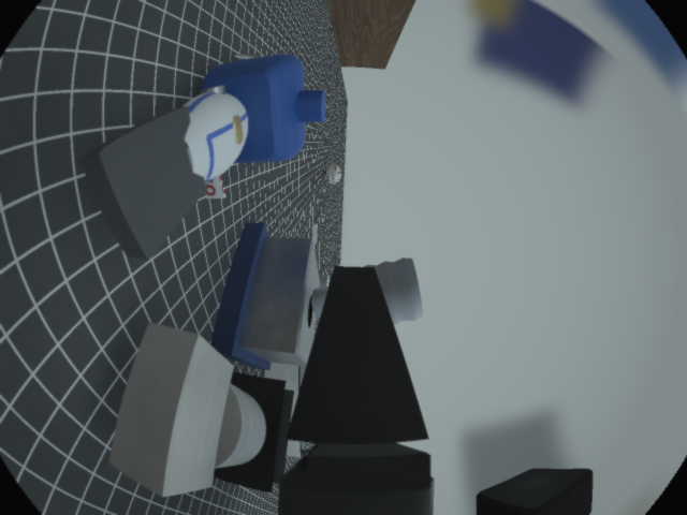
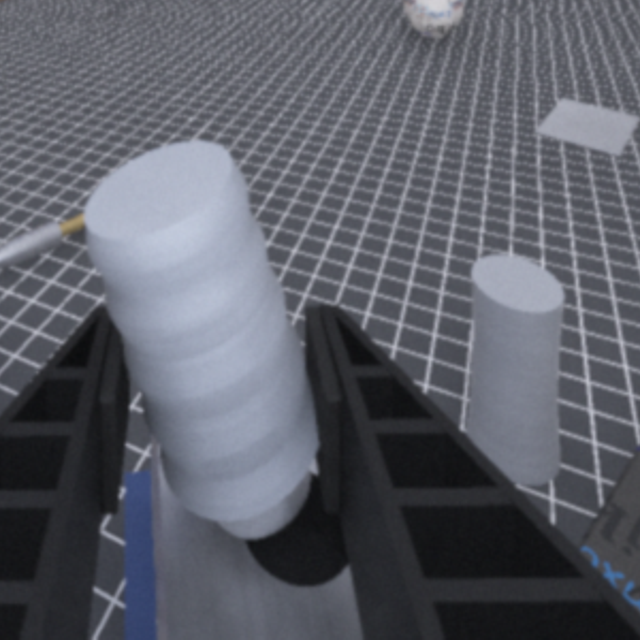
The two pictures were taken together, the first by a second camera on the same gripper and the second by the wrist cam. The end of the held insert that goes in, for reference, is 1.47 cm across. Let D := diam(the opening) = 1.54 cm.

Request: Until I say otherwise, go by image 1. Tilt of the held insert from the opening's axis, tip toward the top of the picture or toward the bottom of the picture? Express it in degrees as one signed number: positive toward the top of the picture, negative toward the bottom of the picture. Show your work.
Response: Tip at (317,304)
30 mm back along its center line: (384,293)
If it were straight, that would be at (384,308)
The difference has a component of 14.0 px toward the top of the picture
At about 2.28 px/mm, that's 14.0 / 2.28 = 6.1 mm
Its rear end leans asin(6.1 / 30) = 12° that way, so its tip points toward the bottom of the picture
So: -12
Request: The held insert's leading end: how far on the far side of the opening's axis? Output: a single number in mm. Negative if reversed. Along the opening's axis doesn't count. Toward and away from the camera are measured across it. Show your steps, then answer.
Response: Image 1: tip at (317,304), opening at (310,311)
Image 2: tip at (261,486), opening at (297,522)
Let g be the gap along the axis, d the offset away from image 1's camera, and s the offset downward in image 1
s ≈ -3.6 mm
In image 1 it looks 3.0 mm out along the axis: 0.99 g + 0.14 d = 3.0
In image 2 it looks -4.9 mm across the axis (right is positive): 0.83 d + 0.55 s = -4.9
Solving: g = 3.5 mm, d = -3.5 mm
So: -3.5
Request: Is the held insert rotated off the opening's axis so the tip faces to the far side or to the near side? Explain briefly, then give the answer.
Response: If it were straight, the held insert would be seen about 84° from end-on
It's seen about 70° from end-on
Its rear end leans 84 - 70 = 14° to the near side, so its tip points to the far side
So: Far side
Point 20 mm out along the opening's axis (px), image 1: (353,314)
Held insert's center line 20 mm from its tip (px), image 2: (214,350)
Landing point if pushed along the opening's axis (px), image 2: (261,509)
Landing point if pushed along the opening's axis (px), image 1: (310,303)
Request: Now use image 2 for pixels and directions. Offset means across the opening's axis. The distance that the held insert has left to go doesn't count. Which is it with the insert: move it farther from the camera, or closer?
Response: Move it closer to the camera, 1.2 mm.
